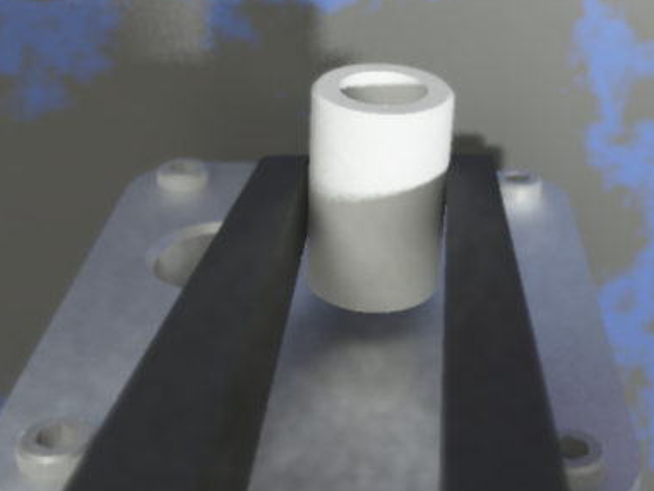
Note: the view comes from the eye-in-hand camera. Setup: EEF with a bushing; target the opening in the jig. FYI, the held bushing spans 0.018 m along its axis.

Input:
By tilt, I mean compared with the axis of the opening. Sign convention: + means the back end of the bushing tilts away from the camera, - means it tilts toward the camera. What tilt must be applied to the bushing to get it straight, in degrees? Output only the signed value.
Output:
+3
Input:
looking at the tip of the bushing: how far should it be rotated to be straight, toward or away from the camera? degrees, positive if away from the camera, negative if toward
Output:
-3°
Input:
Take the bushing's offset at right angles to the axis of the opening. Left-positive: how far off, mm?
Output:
-13.2 mm
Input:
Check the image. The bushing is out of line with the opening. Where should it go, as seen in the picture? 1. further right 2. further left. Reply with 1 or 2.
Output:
2
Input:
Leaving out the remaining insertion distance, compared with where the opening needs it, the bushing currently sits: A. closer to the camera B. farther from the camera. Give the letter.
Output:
A
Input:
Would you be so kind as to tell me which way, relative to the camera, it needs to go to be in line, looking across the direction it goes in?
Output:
Away from the camera
